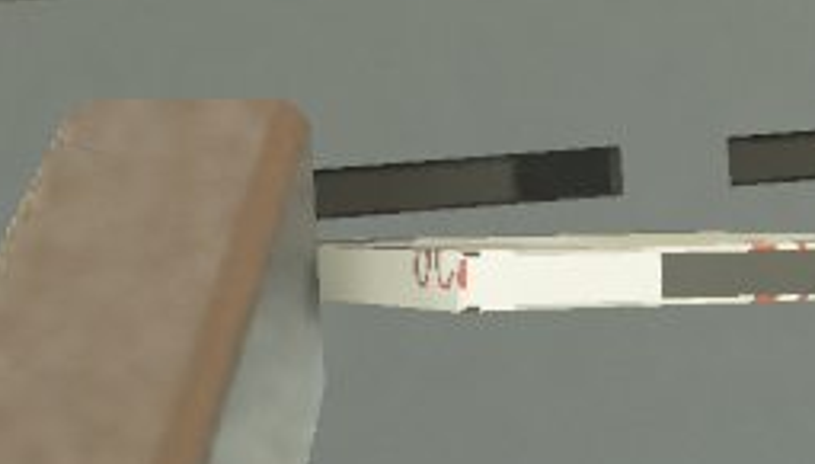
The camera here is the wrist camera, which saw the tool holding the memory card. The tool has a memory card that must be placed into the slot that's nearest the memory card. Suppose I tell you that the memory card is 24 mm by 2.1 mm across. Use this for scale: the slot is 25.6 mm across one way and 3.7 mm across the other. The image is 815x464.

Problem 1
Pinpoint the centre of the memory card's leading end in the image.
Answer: (449, 259)
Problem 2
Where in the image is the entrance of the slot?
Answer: (449, 184)
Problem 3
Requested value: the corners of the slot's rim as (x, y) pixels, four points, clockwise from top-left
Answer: (272, 172), (620, 145), (624, 195), (275, 223)
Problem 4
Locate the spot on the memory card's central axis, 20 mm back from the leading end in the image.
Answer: (624, 266)
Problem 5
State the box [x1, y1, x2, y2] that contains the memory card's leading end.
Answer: [205, 231, 673, 288]
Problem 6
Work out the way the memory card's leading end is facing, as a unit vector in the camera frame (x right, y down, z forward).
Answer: [-0.44, 0.12, 0.89]
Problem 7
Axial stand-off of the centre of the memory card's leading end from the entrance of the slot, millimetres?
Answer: Unclear when looking along the axis: about 62 to 83 mm. A look from the side would help.
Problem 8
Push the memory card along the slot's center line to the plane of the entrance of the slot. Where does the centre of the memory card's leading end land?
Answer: (436, 213)
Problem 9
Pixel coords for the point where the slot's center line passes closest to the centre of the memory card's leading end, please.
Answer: (468, 214)
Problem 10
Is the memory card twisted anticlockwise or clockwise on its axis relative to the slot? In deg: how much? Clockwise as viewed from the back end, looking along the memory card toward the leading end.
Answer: Clockwise, 4 degrees
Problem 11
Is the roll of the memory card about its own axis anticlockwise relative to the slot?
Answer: No
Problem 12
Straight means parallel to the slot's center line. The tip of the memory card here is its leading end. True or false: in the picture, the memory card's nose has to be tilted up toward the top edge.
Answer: True
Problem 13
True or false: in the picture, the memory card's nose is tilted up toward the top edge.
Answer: False
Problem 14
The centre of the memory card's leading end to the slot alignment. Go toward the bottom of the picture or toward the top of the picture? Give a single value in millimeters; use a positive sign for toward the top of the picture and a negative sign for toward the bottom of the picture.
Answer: 2.1
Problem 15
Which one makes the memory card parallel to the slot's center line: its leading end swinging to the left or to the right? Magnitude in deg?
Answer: Right, 20 degrees
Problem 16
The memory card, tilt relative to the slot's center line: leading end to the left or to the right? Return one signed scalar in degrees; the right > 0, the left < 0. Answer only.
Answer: -20
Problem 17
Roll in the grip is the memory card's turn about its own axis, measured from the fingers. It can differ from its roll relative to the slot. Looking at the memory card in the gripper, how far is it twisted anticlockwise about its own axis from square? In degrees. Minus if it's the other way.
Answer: 0
